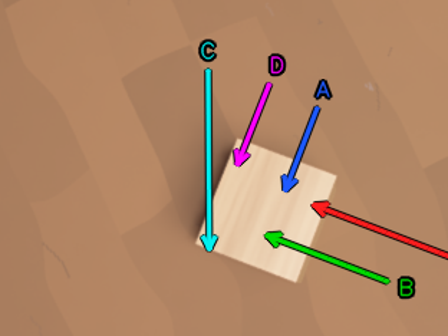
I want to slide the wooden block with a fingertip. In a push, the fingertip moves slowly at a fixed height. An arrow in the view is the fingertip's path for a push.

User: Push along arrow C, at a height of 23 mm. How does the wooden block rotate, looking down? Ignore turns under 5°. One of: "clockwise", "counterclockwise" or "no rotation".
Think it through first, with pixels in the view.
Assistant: The push goes from [208, 70] to [209, 248].
In the view, it goes mostly down.
The center of mass is at [271, 215].
The push's line passes left of the center of mass.
Pushing down, left of the center of mass, turns it counterclockwise.
Answer: counterclockwise
